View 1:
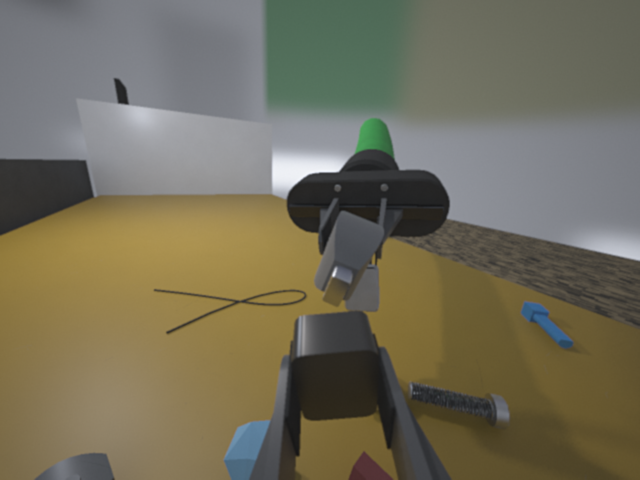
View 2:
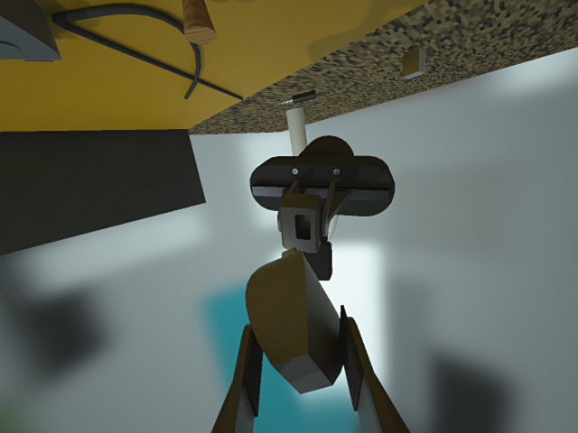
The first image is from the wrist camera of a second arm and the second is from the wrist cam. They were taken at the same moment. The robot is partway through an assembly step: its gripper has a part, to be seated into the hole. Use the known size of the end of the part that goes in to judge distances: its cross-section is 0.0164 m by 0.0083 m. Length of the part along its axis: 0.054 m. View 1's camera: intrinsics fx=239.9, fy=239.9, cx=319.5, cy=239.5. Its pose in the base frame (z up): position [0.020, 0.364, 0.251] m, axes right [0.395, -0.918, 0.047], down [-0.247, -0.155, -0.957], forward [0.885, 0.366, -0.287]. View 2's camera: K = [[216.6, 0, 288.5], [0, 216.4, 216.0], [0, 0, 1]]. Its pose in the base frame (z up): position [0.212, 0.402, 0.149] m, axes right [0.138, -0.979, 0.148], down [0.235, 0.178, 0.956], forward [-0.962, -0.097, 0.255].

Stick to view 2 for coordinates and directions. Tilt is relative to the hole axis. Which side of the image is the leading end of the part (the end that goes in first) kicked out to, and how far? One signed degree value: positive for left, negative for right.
15°
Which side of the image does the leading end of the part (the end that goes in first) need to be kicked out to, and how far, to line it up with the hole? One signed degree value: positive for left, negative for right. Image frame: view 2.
-15°
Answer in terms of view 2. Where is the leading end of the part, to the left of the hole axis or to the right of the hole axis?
right
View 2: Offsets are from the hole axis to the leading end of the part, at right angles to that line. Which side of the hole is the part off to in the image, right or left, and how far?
Right, 2.4 mm
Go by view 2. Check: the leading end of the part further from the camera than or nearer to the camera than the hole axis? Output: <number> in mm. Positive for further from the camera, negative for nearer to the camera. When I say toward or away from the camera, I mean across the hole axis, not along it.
+6.0
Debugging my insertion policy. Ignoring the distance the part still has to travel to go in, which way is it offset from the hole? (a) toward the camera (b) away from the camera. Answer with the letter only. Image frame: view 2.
b
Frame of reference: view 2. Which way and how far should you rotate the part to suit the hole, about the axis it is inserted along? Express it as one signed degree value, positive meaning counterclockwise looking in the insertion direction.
-23°
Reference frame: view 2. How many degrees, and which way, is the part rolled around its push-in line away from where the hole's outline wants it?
23° counterclockwise.
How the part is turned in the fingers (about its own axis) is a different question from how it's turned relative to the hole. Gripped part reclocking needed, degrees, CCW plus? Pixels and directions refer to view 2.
-23°
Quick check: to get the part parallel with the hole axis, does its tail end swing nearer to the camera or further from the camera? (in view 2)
further
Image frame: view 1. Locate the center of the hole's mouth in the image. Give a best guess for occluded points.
x=341, y=347
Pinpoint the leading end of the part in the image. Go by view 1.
x=335, y=292
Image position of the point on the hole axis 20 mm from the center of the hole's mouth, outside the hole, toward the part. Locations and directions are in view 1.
x=336, y=307
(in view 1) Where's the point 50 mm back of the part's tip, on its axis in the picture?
x=352, y=237
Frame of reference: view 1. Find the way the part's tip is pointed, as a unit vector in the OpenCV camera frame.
[-0.26, 0.48, -0.84]
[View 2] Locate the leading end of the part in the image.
x=295, y=260
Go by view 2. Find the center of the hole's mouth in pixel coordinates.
x=302, y=227
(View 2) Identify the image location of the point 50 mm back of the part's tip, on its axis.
x=302, y=361
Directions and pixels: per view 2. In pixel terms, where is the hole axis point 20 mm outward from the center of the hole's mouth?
x=294, y=247
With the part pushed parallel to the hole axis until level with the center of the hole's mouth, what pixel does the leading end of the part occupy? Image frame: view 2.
x=303, y=236
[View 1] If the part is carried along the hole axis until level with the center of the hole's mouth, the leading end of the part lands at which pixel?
x=341, y=335
